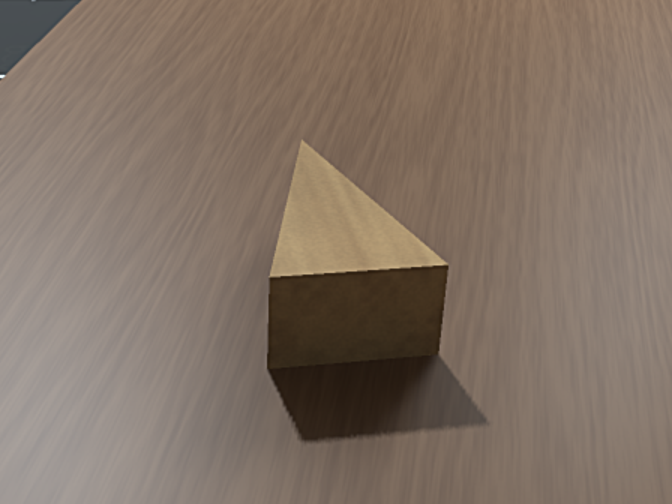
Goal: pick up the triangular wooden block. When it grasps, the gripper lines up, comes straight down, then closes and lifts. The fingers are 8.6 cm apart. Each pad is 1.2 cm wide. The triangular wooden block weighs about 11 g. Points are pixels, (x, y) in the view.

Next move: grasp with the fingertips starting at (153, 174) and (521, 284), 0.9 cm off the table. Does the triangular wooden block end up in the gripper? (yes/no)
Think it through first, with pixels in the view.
Way in: clear.
The fingers overlap it by 1.0 cm from their tips.
Width at the pads: 2.5 cm
Once gripped, the pads press on it about 15° from head-on.
Weight: about 11 g
Center of mass: (335, 265), 1.6 cm horizontally from the middle of where it's gripped
The pads can hold that.
Answer: yes
